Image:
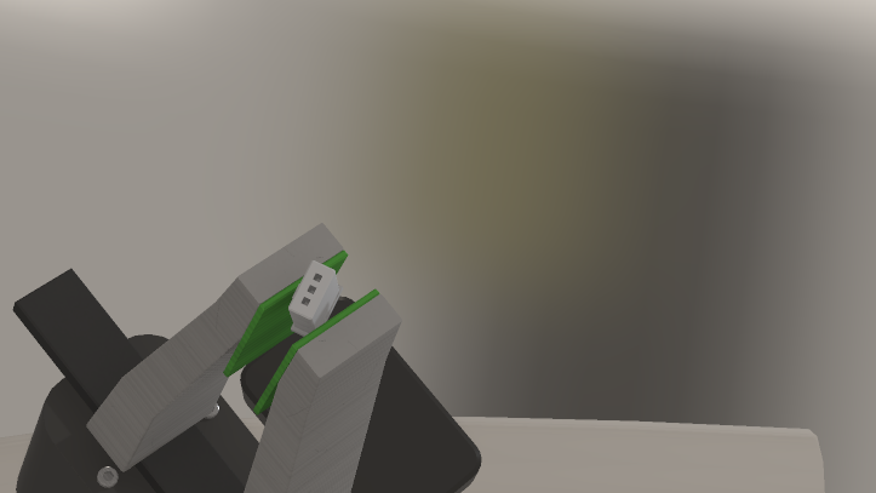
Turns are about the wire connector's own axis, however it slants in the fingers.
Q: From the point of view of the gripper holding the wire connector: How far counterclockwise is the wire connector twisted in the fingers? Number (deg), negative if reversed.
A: -25.4
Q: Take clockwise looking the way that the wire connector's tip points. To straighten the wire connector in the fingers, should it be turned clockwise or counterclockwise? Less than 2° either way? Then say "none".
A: Counterclockwise
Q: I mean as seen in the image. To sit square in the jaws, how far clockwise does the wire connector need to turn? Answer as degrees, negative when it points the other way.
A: 25.4
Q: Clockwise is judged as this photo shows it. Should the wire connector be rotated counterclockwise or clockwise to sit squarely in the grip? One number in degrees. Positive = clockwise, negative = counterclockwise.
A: 25.4
